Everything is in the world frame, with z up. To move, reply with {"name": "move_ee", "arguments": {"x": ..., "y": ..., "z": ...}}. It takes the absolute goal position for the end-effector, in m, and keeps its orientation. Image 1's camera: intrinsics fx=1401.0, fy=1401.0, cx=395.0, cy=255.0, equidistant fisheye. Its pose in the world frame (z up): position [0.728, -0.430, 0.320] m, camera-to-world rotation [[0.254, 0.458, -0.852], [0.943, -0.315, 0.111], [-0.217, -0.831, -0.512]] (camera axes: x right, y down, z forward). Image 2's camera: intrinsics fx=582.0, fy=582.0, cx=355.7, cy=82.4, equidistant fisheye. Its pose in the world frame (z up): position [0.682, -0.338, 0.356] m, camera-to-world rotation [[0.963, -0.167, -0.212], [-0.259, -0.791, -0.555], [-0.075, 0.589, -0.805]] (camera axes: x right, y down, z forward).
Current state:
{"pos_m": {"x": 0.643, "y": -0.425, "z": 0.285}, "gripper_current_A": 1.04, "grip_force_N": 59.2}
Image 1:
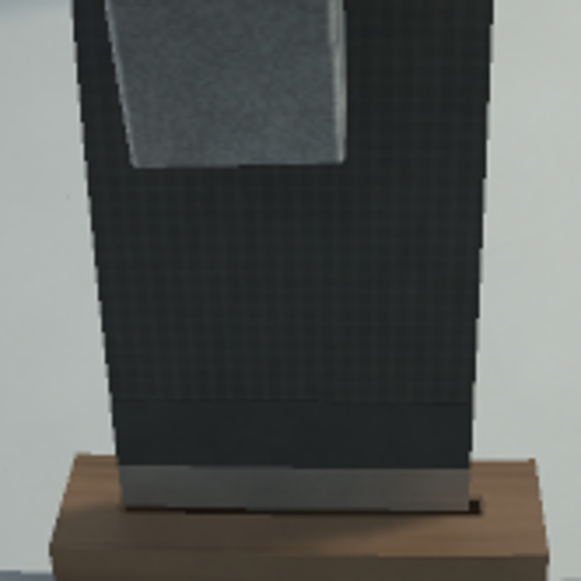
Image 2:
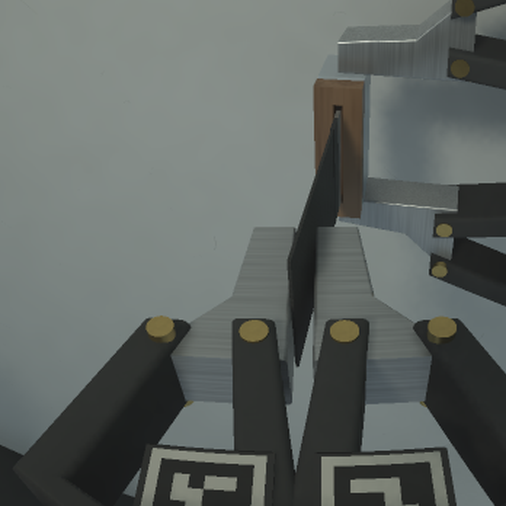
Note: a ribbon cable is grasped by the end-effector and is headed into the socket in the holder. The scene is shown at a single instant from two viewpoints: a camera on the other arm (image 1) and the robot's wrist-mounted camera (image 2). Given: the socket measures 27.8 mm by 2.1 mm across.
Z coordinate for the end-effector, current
0.285

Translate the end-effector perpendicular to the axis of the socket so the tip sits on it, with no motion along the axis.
{"name": "move_ee", "arguments": {"x": 0.643, "y": -0.425, "z": 0.285}}
